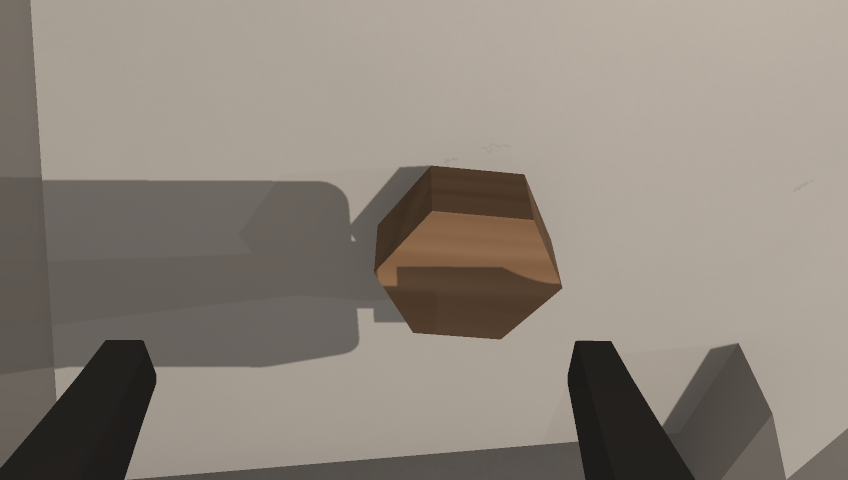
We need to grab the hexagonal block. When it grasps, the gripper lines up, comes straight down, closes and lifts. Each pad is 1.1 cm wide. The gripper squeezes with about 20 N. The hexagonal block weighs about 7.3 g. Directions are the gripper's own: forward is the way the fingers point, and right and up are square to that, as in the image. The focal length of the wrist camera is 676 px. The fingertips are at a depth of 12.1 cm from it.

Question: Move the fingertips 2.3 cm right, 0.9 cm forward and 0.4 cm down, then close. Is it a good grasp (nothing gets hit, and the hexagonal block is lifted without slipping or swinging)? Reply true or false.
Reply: false

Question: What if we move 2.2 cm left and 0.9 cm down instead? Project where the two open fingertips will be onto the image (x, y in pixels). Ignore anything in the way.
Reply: (45, 390) and (447, 390)

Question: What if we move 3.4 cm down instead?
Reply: (190, 463) and (547, 464)

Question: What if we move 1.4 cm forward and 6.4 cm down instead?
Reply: (230, 479) and (524, 479)

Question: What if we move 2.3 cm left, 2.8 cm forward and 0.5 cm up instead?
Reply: (74, 237) and (440, 238)
